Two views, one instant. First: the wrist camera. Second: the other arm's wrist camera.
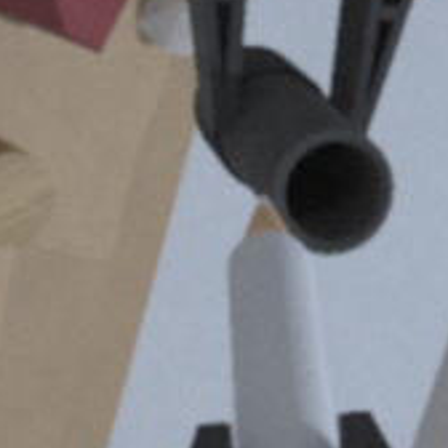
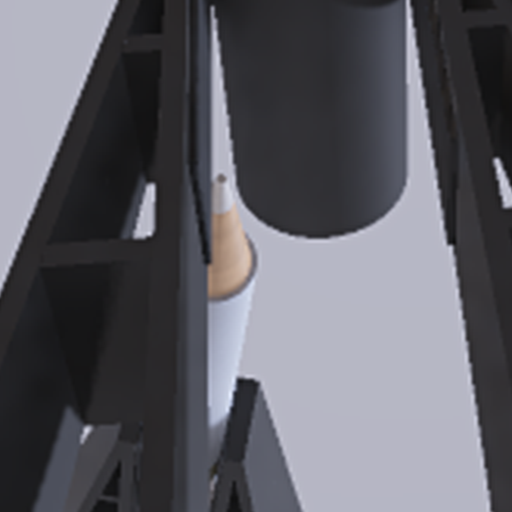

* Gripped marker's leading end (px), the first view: (262, 199)
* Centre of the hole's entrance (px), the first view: (333, 193)
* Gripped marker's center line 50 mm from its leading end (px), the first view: (280, 380)
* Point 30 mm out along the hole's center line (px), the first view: (389, 252)
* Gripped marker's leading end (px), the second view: (221, 178)
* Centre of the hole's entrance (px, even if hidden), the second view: (321, 171)
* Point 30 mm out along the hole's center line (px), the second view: (332, 321)
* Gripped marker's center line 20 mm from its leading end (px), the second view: (211, 254)
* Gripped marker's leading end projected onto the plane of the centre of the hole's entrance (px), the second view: (220, 171)
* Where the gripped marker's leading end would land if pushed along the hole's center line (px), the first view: (261, 196)

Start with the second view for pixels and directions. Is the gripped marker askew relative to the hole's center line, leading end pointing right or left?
Right

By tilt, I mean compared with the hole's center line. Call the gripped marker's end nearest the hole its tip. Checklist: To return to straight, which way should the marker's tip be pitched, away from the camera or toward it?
The tip should be pitched 13° away from the camera.

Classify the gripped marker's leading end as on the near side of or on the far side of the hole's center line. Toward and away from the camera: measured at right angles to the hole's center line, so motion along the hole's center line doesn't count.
Far side

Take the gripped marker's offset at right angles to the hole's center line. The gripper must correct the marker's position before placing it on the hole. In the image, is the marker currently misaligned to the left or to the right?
To the left

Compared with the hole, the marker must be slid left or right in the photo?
Right

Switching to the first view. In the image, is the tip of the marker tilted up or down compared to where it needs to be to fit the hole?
up

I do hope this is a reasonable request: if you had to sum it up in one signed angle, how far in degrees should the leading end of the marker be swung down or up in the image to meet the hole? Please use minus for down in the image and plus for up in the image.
-11°
